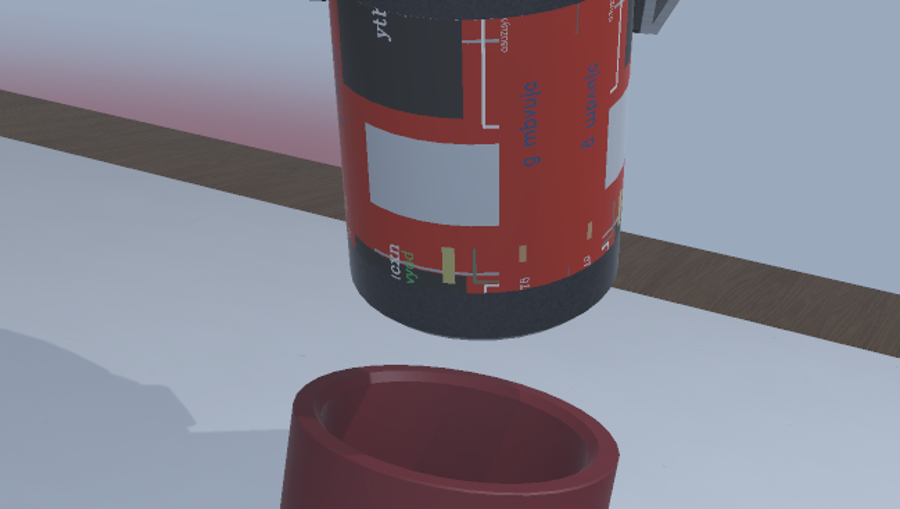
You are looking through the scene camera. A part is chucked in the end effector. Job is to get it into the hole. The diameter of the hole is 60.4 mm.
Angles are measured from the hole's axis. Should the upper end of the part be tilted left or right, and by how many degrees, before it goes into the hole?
Right, 8 degrees
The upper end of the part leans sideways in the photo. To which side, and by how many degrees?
Left, 8°
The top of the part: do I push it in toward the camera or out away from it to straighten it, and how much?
Out away from the camera, 20 degrees
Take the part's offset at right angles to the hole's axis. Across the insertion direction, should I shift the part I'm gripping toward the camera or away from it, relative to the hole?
I should shift it toward the camera.
